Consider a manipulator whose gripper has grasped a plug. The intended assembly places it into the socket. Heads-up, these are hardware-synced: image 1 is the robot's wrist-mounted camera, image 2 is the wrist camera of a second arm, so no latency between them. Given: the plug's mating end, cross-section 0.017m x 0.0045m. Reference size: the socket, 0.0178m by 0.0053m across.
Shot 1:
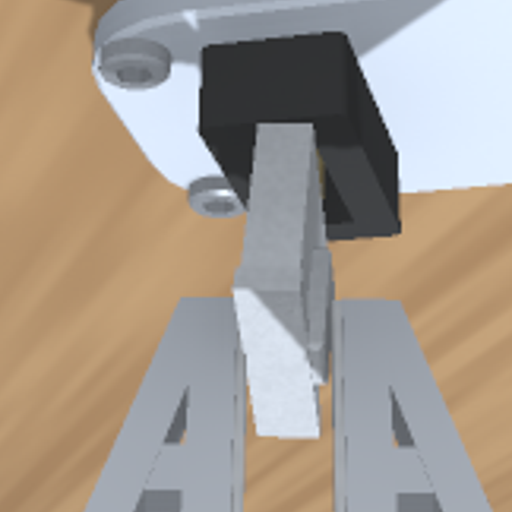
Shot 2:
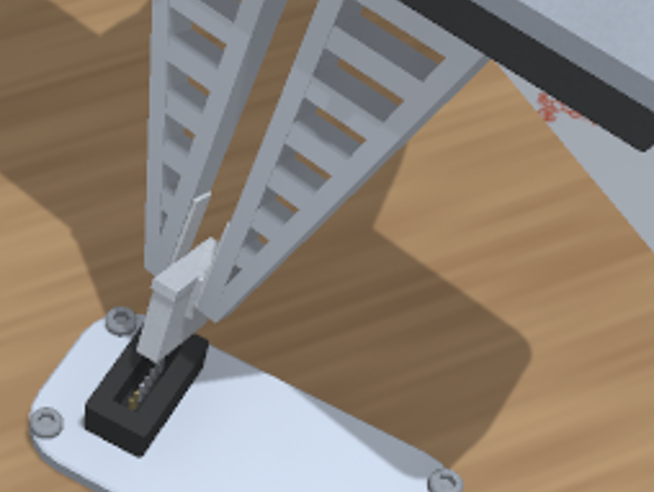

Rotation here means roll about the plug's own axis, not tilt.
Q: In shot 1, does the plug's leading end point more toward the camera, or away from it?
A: Away

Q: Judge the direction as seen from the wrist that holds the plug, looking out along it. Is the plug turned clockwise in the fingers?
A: No

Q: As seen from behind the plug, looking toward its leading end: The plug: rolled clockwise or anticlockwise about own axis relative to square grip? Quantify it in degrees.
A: 5° anticlockwise
